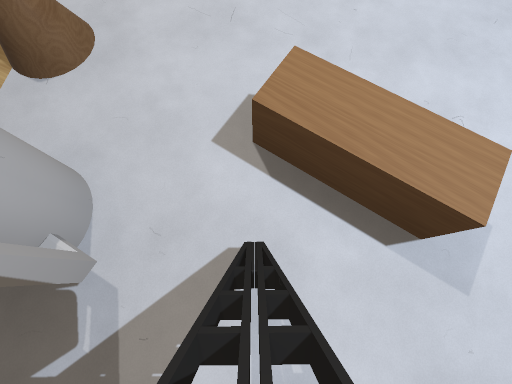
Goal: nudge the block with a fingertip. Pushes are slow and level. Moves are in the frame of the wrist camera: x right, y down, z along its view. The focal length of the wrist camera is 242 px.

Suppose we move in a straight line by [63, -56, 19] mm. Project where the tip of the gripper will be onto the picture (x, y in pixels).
[352, 153]

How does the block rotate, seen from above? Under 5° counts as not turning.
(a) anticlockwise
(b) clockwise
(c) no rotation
c
